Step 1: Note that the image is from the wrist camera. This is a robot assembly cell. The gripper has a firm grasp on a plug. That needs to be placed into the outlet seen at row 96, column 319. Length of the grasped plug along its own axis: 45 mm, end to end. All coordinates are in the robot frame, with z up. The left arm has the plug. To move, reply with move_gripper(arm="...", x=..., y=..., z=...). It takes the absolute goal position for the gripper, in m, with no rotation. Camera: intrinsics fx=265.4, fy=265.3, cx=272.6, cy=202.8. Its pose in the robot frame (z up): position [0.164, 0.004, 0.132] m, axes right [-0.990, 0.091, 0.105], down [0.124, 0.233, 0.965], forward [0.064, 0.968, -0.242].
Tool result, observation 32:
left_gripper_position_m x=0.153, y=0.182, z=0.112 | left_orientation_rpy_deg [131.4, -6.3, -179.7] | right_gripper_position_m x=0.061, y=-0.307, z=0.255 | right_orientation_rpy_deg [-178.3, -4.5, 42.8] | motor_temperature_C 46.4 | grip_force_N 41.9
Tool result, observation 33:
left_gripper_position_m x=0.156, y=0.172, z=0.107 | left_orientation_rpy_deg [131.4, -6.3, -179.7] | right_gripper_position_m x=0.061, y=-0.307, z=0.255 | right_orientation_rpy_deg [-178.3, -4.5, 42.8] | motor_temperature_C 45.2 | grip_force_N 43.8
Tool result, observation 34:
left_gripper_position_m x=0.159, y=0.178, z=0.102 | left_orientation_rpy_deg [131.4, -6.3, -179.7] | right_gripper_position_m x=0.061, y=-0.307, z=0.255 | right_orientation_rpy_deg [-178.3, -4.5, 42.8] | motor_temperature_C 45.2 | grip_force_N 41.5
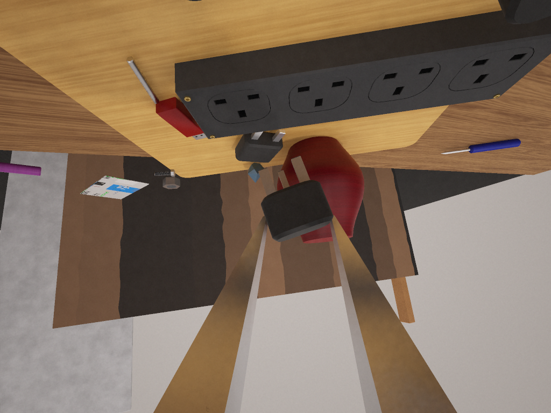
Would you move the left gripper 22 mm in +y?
move_gripper(arm="left", x=0.159, y=0.200, z=0.102)
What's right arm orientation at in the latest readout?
[-178.3, -4.5, 42.8]
